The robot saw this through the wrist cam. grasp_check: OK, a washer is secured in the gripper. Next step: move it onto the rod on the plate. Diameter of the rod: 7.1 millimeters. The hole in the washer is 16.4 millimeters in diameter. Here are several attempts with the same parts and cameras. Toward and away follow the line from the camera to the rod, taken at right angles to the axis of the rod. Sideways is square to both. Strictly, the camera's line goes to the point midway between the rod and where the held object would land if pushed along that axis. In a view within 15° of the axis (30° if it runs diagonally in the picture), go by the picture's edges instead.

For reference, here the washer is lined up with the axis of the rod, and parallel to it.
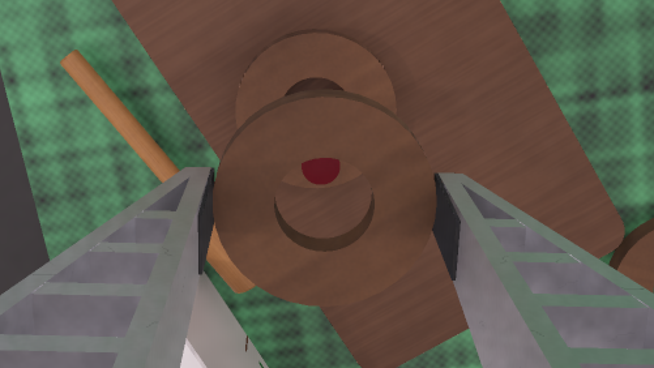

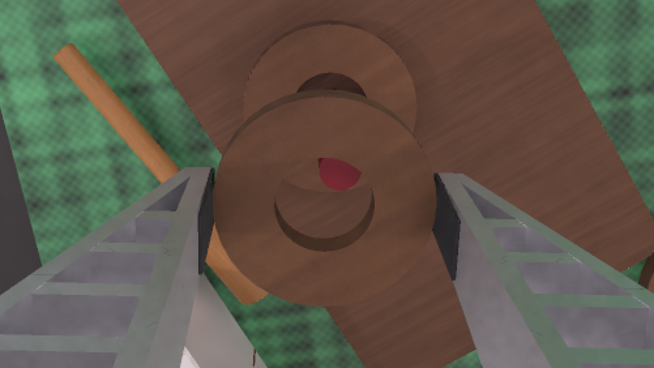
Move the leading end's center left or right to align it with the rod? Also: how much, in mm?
3.4 mm right

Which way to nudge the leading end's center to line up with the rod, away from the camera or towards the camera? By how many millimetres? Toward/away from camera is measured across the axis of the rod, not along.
3.6 mm towards

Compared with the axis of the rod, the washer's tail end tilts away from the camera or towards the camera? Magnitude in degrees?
0.3° towards

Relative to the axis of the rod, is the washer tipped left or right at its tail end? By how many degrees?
0.3° left

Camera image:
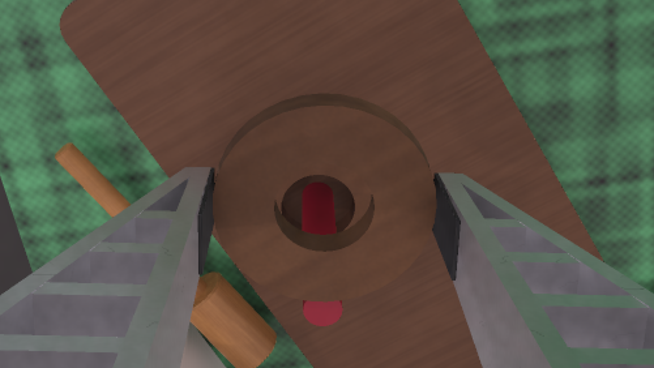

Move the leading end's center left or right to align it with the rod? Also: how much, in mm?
1.2 mm left

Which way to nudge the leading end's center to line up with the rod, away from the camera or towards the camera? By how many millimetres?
24.6 mm away

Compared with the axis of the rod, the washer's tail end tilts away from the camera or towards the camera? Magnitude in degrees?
0.0°

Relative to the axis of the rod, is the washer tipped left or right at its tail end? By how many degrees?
0.0°

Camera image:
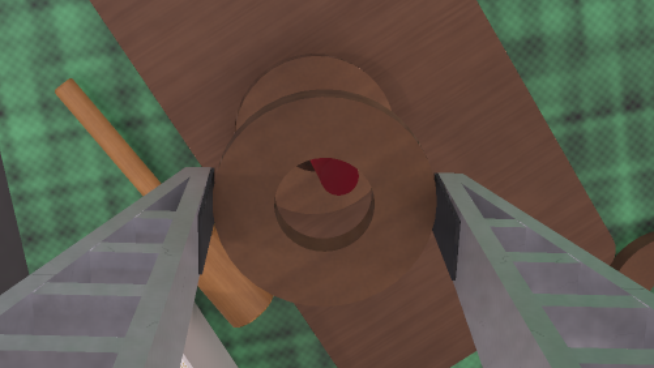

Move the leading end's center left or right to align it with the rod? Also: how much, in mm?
3.9 mm right

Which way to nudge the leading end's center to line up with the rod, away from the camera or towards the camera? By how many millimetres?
2.4 mm away

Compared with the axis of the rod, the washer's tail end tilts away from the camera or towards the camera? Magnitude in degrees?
2.5° away

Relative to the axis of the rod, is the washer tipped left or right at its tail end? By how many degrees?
7.3° left

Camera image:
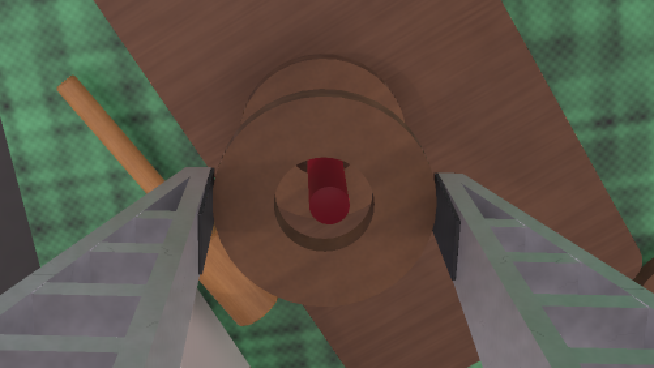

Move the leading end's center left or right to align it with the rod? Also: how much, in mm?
0.8 mm right

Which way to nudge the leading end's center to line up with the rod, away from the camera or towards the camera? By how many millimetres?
4.3 mm away

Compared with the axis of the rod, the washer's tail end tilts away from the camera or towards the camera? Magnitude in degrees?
1.1° towards

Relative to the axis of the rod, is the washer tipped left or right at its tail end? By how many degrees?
1.3° left

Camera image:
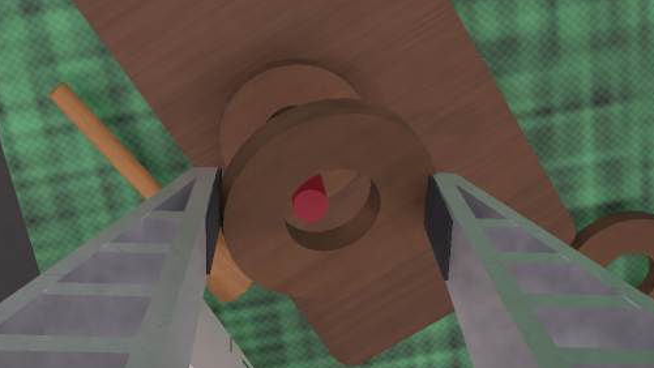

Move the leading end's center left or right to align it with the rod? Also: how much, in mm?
3.0 mm left

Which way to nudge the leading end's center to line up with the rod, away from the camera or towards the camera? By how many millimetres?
13.8 mm away

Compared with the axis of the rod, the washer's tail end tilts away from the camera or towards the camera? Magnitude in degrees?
11.9° away

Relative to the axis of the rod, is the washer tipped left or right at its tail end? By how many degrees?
7.4° right

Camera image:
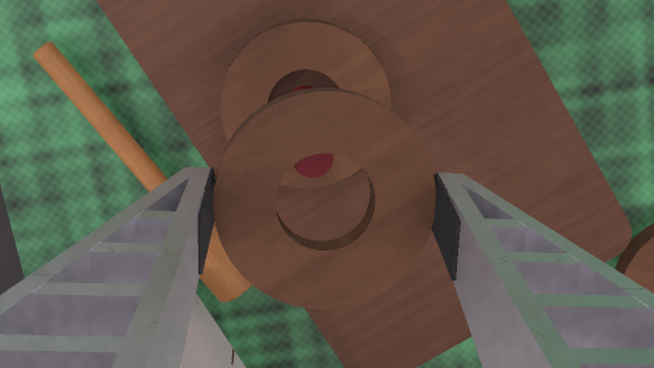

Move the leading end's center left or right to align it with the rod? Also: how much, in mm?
0.7 mm left

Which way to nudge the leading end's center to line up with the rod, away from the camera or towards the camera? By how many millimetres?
5.6 mm towards

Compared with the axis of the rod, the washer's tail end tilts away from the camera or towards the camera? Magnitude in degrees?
4.6° towards

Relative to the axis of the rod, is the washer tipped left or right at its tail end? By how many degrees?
3.9° right

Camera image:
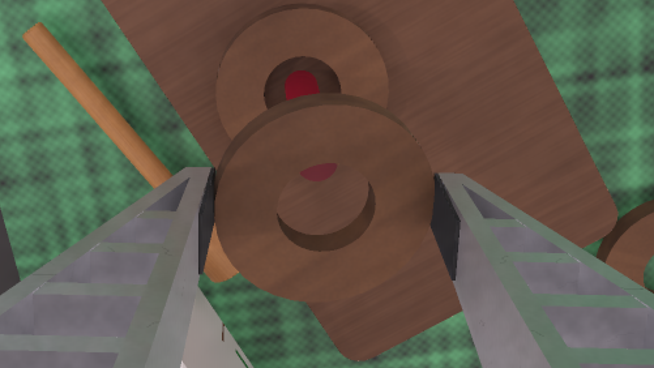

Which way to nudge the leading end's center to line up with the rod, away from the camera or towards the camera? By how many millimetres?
4.7 mm towards

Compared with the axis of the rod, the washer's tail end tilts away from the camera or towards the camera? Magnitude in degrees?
4.3° away

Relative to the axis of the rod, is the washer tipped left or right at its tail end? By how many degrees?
3.9° right
